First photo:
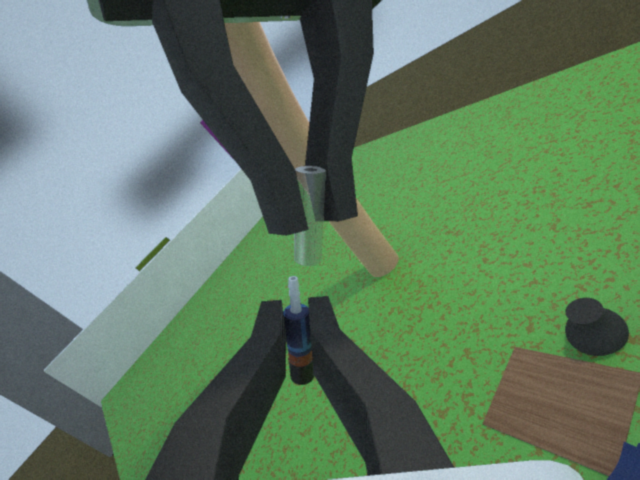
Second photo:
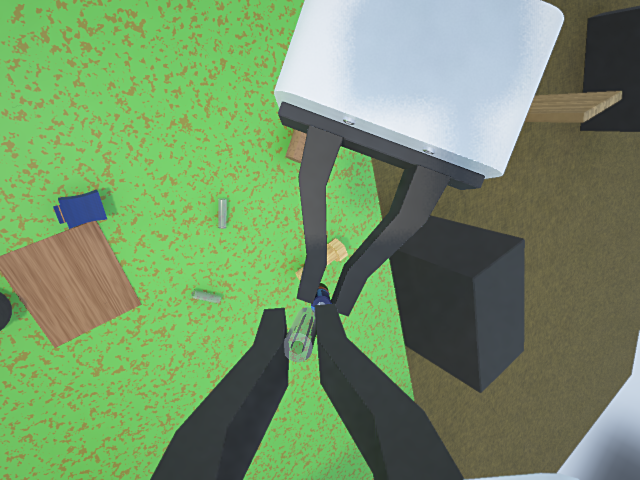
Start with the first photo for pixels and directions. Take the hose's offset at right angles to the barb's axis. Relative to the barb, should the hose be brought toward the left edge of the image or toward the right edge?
It should be brought toward the left edge.

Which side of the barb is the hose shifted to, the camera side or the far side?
The far side, 2.4 mm.

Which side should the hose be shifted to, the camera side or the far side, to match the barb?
The camera side, 2.4 mm.

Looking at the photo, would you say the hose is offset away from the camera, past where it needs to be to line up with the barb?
Yes

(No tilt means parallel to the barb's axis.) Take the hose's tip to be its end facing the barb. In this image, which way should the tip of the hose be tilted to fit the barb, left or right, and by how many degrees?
Right, 5.3 degrees

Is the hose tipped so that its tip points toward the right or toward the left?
Its tip points toward the left.

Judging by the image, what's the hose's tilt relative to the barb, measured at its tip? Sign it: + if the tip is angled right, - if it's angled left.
-5.3°

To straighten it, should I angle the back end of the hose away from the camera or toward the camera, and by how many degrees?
Toward the camera, 2.6 degrees

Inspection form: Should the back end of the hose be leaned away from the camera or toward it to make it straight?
The back end should be leaned 2.6° toward the camera.
